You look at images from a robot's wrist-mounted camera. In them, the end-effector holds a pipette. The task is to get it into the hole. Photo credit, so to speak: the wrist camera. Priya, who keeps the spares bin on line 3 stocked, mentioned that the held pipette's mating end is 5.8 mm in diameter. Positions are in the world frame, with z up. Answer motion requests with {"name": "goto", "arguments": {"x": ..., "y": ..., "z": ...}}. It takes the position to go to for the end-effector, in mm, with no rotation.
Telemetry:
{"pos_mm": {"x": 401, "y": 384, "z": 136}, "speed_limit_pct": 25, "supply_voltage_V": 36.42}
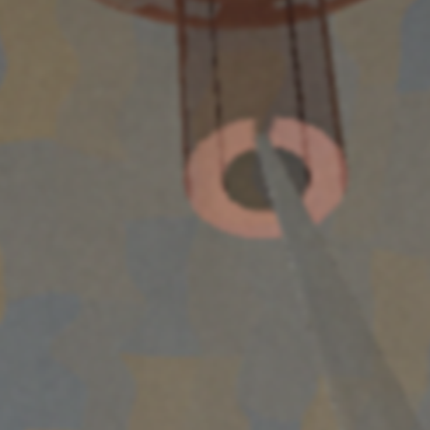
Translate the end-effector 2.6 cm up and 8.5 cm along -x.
{"name": "goto", "arguments": {"x": 316, "y": 384, "z": 162}}
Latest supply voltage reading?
36.42 V
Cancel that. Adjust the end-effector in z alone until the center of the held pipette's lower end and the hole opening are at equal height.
{"name": "goto", "arguments": {"x": 401, "y": 384, "z": 136}}
